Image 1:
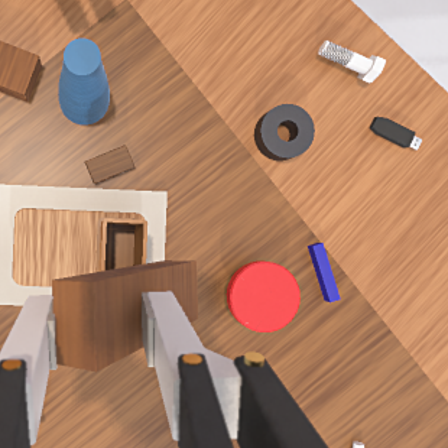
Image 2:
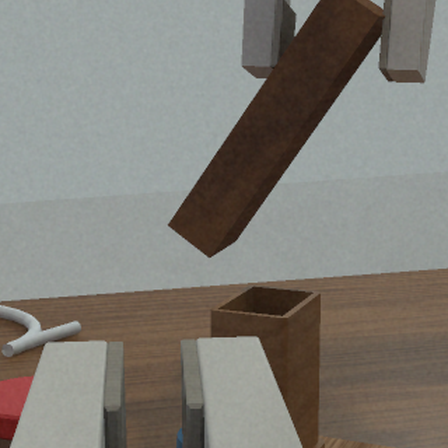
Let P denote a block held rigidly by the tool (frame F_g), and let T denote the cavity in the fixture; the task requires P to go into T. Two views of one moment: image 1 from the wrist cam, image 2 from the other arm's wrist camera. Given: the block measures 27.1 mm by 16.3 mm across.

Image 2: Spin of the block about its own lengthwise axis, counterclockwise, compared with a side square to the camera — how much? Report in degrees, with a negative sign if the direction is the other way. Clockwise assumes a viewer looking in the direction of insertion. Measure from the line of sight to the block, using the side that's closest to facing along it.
-9
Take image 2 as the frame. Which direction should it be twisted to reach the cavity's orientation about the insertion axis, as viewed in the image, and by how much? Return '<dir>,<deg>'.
clockwise,4
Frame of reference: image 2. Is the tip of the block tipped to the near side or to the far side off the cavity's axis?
Far side
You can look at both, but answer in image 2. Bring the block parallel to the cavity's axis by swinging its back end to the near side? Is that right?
No
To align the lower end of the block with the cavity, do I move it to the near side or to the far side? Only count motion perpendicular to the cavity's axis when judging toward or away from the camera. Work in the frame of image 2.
Near side
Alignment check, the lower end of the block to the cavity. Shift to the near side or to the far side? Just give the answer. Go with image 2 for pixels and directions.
Near side
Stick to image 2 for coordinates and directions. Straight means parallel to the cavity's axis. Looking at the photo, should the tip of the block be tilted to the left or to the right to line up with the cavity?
To the right.
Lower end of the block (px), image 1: [181, 288]
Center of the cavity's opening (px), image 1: [124, 251]
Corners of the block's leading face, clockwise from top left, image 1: [164, 260], [196, 260], [198, 318], [166, 315]
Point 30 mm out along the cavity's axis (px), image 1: [129, 255]
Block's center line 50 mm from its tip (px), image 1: [130, 305]
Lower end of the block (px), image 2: [202, 234]
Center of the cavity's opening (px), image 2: [267, 300]
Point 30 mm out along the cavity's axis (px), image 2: [268, 198]
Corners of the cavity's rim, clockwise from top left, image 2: [217, 309], [253, 286], [314, 292], [282, 316]
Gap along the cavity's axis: 15 mm
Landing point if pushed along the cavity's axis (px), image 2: [202, 280]
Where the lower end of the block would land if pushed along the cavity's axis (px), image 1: [175, 284]
